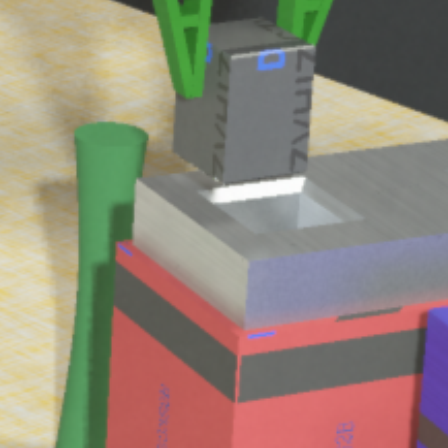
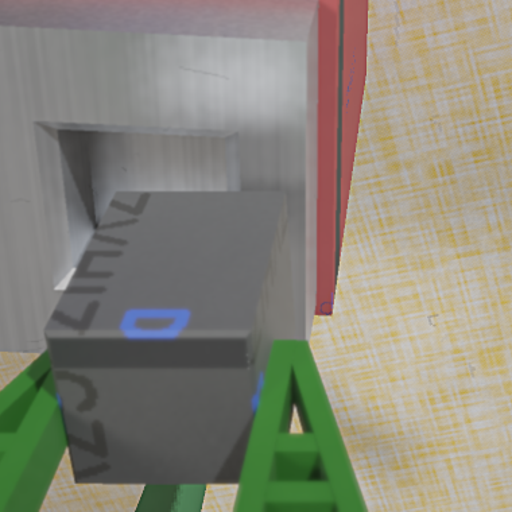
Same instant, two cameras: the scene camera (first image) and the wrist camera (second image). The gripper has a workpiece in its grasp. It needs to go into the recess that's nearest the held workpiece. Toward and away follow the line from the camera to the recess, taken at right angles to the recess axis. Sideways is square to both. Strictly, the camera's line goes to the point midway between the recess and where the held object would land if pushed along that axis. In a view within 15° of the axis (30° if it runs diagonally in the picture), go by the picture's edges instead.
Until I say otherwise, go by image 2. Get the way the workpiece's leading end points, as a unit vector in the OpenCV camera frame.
[0.00, -0.45, 0.89]
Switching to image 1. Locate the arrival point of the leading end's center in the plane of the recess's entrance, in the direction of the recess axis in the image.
(236, 212)
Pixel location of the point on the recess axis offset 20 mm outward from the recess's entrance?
(287, 107)
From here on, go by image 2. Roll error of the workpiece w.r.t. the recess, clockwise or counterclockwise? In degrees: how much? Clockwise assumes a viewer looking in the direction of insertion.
counterclockwise, 3°
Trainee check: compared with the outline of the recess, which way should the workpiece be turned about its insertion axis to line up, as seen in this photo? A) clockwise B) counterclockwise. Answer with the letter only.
A
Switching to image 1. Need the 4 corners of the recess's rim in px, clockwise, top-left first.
(210, 193), (300, 181), (351, 216), (260, 229)
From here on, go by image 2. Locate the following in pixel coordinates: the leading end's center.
(209, 259)
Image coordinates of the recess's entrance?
(142, 213)
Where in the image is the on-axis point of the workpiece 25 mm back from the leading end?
(159, 410)
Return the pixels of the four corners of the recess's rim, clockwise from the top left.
(51, 136), (222, 145), (227, 284), (68, 277)
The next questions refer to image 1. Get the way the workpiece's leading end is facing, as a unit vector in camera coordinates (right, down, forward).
[-0.06, 0.93, 0.36]
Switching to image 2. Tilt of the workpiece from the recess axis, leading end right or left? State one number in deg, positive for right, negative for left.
0
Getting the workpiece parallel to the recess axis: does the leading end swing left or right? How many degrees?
0°
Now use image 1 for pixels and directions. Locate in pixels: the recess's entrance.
(280, 205)
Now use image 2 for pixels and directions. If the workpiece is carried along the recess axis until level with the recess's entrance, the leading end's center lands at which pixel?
(224, 214)
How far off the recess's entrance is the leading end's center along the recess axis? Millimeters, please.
9.9 mm
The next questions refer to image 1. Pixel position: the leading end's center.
(239, 163)
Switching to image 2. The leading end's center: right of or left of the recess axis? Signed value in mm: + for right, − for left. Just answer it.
9.2
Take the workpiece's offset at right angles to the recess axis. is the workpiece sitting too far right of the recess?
yes
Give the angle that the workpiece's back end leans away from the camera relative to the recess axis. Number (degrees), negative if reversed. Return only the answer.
0
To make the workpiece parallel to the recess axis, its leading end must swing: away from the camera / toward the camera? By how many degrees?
0°
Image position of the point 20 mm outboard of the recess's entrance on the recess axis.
(96, 312)
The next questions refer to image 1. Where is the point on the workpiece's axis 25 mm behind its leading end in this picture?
(247, 38)
